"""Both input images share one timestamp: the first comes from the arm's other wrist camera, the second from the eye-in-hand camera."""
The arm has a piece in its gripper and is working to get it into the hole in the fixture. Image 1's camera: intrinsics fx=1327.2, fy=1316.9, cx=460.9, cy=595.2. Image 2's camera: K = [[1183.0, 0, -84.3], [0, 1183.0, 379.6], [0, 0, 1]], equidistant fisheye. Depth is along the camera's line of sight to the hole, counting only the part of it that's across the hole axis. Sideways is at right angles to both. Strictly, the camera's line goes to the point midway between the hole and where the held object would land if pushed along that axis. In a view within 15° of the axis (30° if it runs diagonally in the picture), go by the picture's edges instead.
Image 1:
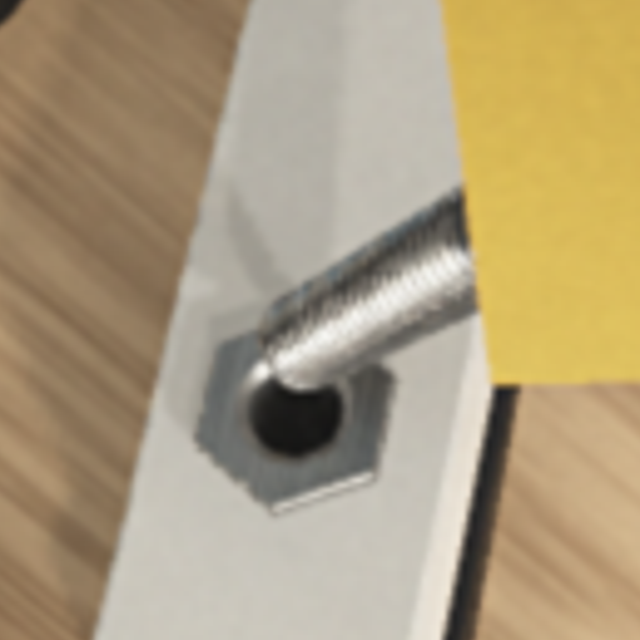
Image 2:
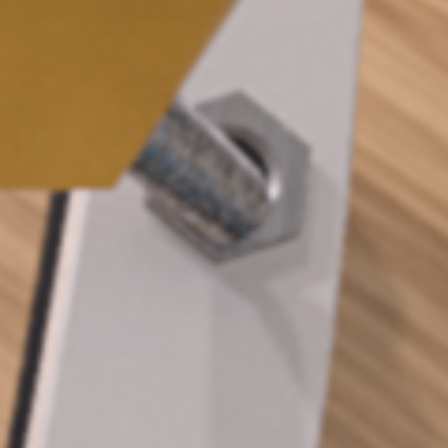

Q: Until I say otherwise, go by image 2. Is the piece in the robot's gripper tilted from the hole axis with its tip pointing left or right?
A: Right

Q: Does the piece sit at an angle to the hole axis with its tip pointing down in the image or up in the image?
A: Down

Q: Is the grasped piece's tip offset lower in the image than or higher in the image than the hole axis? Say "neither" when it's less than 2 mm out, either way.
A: Lower

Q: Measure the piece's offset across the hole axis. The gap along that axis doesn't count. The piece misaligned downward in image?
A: Yes

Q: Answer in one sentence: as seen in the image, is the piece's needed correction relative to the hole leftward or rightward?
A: Its needed correction is rightward.

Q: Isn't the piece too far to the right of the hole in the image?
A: No
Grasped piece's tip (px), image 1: [300, 344]
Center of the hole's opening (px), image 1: [294, 408]
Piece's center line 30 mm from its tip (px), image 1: [453, 259]
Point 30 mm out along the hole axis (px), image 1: [238, 299]
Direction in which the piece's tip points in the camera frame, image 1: [-0.53, 0.08, 0.84]
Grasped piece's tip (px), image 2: [232, 204]
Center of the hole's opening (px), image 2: [231, 171]
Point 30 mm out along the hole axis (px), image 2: [296, 71]
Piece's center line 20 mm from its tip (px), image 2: [162, 143]
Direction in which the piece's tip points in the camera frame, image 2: [0.58, 0.19, 0.79]
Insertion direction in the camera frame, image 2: [0.04, 0.16, 0.99]
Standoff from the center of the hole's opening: 4.1 mm
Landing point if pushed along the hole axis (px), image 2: [225, 215]
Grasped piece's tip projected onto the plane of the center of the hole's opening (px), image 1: [306, 357]

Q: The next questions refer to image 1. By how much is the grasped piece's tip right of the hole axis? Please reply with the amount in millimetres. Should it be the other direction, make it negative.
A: 3.4

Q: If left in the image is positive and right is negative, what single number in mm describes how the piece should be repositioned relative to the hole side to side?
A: +3.4 mm
